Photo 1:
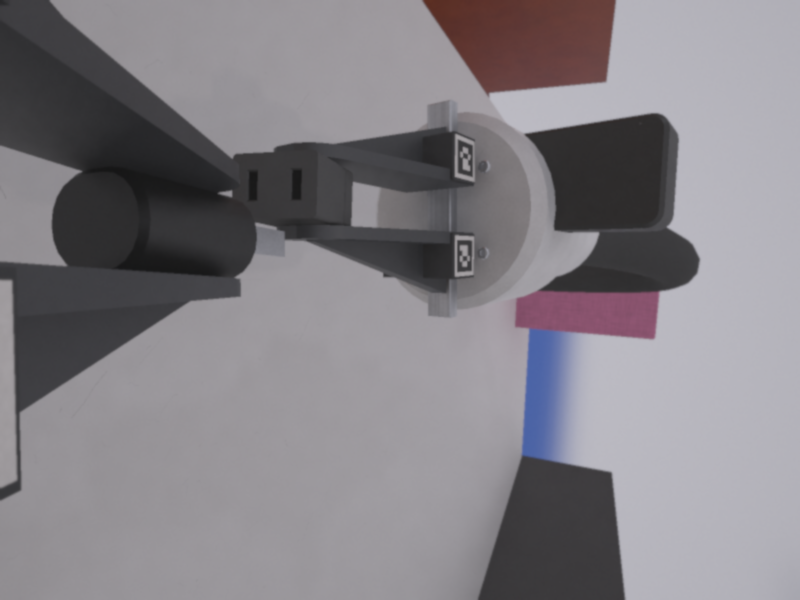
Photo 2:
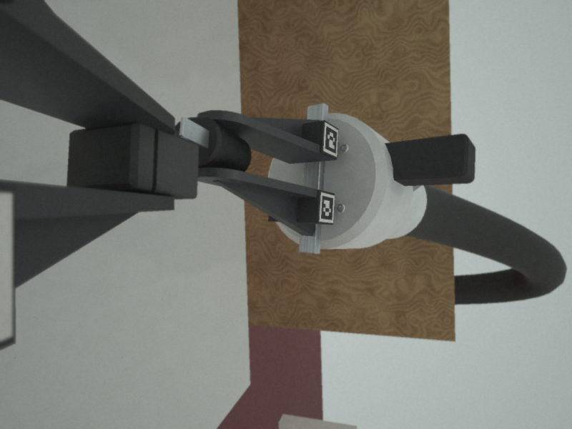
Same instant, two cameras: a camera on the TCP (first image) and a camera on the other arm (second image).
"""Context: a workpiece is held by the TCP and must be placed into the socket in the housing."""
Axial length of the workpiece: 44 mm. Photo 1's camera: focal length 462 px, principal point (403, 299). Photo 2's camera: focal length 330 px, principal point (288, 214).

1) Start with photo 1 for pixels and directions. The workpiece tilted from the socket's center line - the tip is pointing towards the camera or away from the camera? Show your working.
If it were straight, the workpiece would be seen about 33° from end-on
It's seen about 38° from end-on
Its rear end leans 38 - 33 = 5° away from the camera, so its tip points towards the camera
=> towards
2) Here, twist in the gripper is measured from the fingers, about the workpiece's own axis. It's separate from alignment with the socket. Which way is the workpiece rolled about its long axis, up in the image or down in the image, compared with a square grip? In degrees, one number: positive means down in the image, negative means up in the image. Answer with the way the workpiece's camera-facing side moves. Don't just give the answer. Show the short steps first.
Across its tip, its midline runs from (262, 233) to (262, 257)
Square in the fingers, that would run from (262, 233) to (262, 257)
So it's rolled about 0°
=> 0
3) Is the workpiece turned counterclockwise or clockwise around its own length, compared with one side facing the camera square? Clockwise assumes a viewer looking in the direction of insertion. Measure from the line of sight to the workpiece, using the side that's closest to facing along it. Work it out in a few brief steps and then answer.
Across its tip, its midline runs from (262, 233) to (262, 257)
Square to the camera, that would run from (263, 233) to (260, 257)
So it's rolled about 9° counterclockwise
=> counterclockwise
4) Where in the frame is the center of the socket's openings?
(273, 184)
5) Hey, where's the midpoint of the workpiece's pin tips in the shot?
(262, 245)
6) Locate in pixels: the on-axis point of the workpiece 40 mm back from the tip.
(117, 225)
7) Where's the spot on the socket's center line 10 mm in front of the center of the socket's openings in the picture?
(250, 175)
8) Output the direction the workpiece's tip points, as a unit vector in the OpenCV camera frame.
[0.35, -0.02, 0.94]
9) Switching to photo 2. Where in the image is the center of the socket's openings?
(166, 173)
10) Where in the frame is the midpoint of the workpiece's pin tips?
(164, 127)
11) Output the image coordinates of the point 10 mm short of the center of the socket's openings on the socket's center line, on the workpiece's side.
(186, 178)
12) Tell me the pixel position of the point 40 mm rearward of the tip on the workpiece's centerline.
(224, 155)
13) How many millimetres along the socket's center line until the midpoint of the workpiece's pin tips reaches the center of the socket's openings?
1.0 mm
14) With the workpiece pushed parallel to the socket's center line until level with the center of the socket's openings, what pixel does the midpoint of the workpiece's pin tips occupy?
(162, 126)
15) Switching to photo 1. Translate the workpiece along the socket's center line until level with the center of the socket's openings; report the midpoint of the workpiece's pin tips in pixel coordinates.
(264, 245)
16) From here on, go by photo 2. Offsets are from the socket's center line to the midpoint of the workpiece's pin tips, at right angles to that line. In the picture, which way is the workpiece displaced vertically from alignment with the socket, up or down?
Up
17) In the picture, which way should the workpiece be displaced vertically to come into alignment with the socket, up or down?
Down
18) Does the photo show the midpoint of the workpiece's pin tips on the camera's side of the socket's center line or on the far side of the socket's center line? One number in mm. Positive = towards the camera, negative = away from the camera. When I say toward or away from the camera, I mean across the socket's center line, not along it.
-7.1
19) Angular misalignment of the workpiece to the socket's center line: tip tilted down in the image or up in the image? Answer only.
up
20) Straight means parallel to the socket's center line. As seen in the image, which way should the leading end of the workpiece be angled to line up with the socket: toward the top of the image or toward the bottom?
bottom
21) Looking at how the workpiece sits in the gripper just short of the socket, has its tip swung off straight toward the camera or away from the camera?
Its tip has swung 4° toward the camera.
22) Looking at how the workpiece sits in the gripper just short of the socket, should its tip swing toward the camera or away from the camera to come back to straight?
Its tip should swing 4° away from the camera.
